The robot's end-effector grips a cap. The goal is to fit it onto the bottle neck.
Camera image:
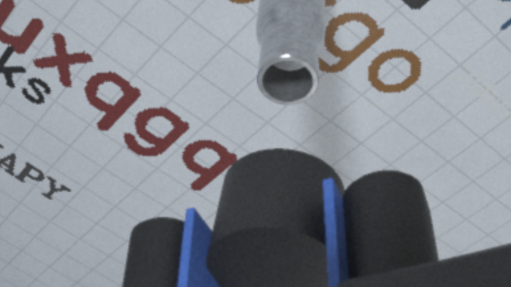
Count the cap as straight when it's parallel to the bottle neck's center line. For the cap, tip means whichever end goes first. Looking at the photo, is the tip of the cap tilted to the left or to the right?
To the right.

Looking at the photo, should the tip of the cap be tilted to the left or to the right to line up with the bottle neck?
To the left.

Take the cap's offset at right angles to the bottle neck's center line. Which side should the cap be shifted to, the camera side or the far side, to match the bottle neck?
The far side, 3.8 mm.

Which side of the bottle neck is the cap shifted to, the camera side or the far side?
The camera side, 3.8 mm.
